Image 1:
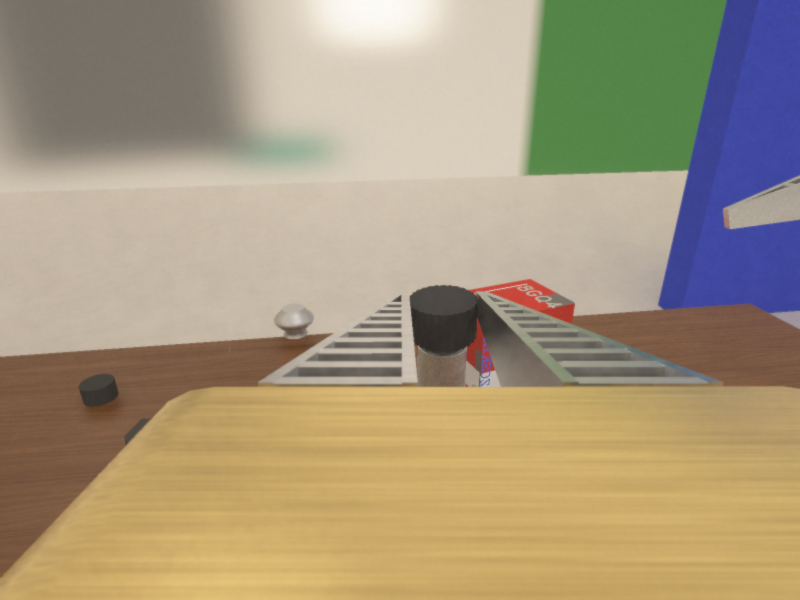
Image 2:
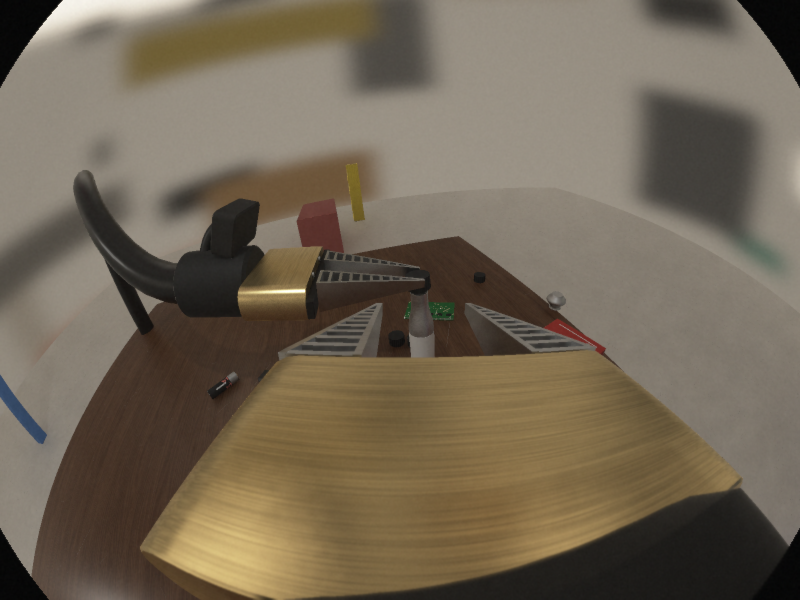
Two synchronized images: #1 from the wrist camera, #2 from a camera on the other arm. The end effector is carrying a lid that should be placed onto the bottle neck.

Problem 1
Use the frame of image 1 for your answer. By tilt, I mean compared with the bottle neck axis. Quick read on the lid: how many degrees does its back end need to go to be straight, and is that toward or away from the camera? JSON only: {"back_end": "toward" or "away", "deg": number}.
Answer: {"back_end": "away", "deg": 2.5}

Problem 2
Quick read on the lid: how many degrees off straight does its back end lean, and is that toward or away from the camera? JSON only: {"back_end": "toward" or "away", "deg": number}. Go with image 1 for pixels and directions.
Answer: {"back_end": "toward", "deg": 2.5}

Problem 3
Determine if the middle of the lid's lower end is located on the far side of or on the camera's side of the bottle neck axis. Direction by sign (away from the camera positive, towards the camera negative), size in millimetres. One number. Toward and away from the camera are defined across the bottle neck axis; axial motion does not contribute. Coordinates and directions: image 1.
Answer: 0.2

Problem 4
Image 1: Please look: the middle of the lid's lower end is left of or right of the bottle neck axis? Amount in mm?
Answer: Right, 0.1 mm

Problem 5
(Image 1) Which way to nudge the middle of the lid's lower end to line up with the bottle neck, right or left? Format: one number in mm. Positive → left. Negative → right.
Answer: 0.1
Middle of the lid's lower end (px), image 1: (442, 334)
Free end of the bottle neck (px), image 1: (442, 344)
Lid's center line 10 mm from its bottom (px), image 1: (442, 307)
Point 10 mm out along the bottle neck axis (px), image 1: (443, 317)
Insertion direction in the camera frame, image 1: [0.01, 0.91, 0.40]
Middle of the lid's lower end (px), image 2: (418, 287)
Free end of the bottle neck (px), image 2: (418, 291)
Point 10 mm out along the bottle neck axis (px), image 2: (418, 281)
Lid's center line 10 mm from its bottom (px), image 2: (417, 277)
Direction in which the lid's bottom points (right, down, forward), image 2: [0.14, 0.85, 0.51]
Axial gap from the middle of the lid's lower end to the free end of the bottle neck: 3.6 mm
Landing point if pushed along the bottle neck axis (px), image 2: (419, 291)
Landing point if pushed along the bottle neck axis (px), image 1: (442, 343)

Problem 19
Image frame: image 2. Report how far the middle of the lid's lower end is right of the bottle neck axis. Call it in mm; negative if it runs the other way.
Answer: 0.2
